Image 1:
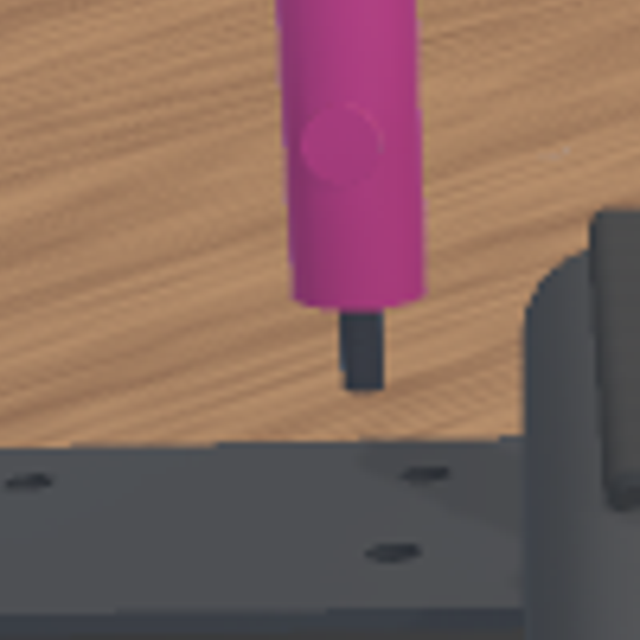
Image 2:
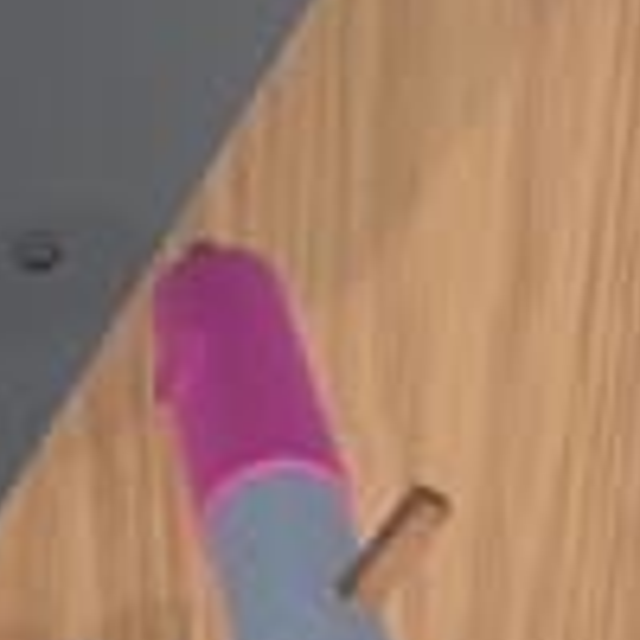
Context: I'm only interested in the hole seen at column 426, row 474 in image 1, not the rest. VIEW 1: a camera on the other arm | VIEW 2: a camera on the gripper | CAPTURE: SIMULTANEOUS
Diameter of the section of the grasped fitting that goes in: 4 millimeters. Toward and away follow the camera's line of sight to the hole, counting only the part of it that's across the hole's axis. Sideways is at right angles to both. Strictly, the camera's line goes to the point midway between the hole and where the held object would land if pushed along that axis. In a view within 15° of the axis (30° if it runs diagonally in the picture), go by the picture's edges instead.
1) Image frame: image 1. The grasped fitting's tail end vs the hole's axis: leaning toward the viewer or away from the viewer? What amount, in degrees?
toward, 1.4°

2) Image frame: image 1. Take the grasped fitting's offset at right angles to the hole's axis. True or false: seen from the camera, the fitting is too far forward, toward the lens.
False

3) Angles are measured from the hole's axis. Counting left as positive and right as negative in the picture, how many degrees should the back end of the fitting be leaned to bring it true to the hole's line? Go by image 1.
1.5°

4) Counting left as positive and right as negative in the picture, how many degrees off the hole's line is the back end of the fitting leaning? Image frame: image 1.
-1.5°

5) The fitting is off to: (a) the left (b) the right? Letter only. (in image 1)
a

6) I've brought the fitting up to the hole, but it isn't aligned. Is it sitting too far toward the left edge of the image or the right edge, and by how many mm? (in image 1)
The left edge, 5.0 mm

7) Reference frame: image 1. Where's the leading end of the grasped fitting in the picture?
[363, 387]

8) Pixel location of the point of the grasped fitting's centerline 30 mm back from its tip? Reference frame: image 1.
[348, 56]

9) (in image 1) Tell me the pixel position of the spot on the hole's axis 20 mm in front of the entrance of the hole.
[411, 247]

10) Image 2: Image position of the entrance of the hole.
[37, 250]

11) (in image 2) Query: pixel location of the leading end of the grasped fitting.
[203, 259]

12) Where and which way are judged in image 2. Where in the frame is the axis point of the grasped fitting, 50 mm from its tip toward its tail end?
[292, 580]

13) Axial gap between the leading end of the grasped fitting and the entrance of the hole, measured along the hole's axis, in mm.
4.2 mm

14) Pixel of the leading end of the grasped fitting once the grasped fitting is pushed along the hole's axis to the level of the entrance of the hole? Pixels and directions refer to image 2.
[196, 238]

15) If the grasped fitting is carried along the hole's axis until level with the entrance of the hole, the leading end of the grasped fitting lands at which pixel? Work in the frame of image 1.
[366, 431]

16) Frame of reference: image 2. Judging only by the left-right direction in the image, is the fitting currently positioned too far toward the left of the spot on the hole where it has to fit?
No

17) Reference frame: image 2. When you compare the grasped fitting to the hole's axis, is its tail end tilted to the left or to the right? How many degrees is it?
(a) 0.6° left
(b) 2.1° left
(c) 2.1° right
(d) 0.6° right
b
